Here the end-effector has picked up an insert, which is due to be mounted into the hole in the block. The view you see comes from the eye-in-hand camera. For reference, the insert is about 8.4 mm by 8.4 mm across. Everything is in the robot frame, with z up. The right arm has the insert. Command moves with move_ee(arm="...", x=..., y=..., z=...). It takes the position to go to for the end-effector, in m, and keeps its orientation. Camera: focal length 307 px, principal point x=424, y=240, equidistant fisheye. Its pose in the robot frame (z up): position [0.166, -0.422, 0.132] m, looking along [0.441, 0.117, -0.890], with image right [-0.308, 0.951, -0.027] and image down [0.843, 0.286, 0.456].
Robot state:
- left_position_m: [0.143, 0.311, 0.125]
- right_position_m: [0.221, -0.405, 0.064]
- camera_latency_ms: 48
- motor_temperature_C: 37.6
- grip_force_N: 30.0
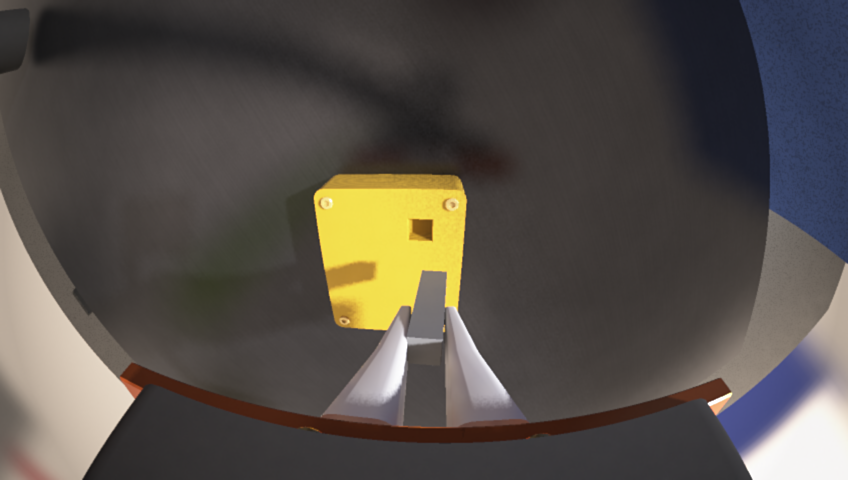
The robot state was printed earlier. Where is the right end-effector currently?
[0.221, -0.405, 0.064]

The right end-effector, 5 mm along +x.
move_ee(arm="right", x=0.226, y=-0.405, z=0.064)
